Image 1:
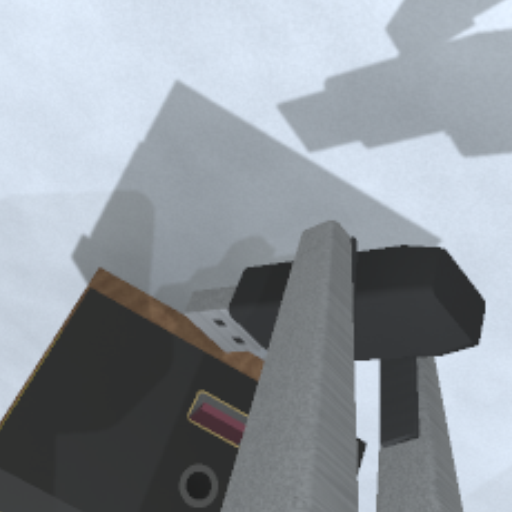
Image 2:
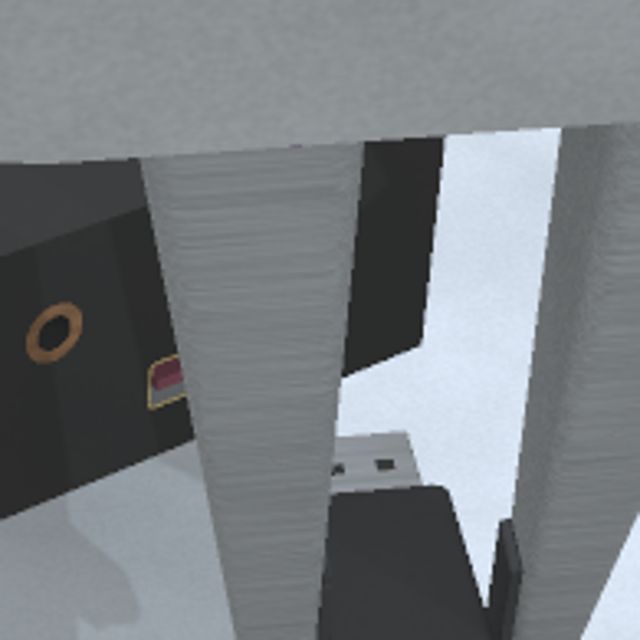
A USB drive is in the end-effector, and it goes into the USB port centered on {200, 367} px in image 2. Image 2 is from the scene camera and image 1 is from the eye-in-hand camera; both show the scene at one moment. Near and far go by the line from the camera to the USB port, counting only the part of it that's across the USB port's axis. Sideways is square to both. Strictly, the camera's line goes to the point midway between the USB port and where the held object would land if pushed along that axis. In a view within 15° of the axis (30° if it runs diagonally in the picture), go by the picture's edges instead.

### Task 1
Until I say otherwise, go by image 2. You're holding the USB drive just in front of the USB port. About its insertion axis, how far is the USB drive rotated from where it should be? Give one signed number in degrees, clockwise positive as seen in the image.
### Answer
-3.9°

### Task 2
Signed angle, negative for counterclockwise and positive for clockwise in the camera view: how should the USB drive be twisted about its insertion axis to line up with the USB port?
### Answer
3.9°

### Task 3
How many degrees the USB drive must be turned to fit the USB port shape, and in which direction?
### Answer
3.9° clockwise

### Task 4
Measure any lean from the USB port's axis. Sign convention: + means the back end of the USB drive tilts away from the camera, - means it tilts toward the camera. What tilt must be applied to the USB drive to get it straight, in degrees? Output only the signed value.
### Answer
+22.1

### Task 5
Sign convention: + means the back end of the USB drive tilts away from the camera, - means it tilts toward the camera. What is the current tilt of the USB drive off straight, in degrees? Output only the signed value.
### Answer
-22.1

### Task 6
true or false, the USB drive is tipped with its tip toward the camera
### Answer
false

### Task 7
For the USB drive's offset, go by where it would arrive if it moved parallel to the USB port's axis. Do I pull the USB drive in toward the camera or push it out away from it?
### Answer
Pull it in toward the camera, 14 mm.

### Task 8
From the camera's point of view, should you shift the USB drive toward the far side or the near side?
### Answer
The near side

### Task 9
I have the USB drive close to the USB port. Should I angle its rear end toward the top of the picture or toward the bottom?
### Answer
Top
